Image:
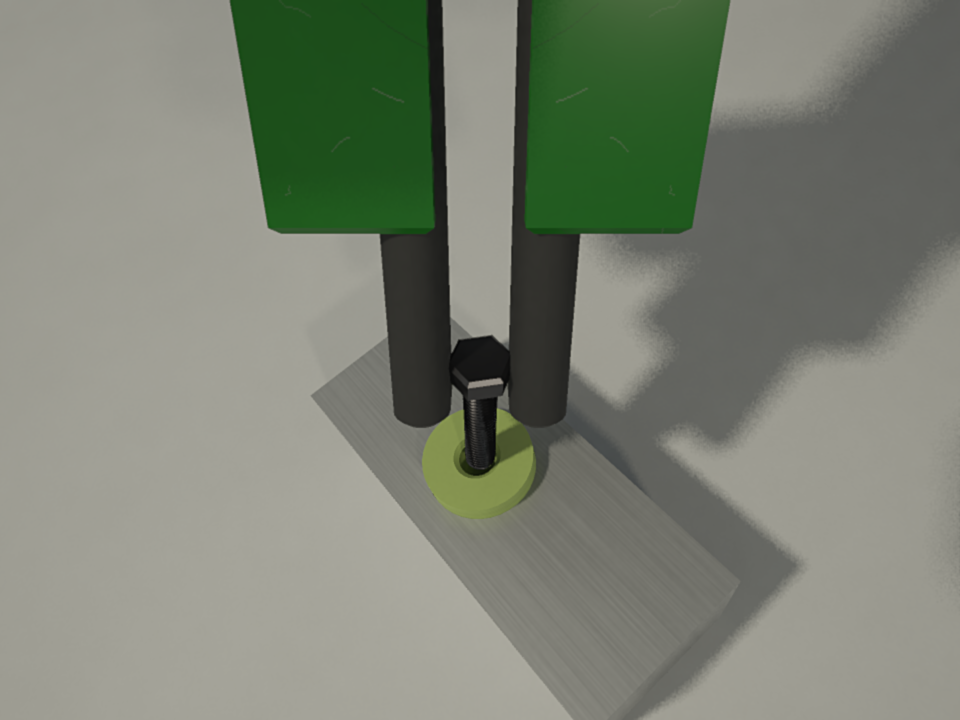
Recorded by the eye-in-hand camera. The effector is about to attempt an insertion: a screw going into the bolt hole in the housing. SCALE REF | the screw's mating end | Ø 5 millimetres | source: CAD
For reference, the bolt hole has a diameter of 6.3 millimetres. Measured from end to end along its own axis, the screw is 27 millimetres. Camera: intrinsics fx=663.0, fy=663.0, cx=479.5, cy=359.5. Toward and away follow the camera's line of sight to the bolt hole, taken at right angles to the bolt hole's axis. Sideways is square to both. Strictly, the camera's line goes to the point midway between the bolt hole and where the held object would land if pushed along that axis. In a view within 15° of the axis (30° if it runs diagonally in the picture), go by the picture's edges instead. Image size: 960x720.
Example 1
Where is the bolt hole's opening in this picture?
[476, 456]
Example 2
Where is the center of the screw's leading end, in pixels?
[480, 456]
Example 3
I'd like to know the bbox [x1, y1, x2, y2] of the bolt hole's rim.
[458, 438, 495, 474]
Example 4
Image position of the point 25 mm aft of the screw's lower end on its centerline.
[480, 369]
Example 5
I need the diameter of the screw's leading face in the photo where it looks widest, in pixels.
30 px
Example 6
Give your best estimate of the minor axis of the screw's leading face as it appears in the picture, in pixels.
27 px
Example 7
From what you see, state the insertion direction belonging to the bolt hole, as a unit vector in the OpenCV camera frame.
[0.18, 0.53, 0.83]
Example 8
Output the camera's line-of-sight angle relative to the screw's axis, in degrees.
27 deg
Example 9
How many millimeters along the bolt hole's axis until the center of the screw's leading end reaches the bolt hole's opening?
0.6 mm
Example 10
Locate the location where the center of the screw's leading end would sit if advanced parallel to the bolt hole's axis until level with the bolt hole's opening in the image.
[480, 457]
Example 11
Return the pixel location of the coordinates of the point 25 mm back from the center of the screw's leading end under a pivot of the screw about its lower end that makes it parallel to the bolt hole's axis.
[446, 377]
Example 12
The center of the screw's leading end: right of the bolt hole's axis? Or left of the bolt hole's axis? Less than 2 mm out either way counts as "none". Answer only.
none
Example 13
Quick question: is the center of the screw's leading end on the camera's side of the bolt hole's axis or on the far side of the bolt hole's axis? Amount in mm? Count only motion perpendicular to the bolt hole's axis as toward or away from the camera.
Camera's side, 0.6 mm
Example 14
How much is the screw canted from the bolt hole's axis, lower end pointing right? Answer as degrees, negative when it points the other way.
-10
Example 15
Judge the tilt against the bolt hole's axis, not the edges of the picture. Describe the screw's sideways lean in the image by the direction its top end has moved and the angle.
Right, 10°
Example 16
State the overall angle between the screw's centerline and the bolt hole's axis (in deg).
11 deg
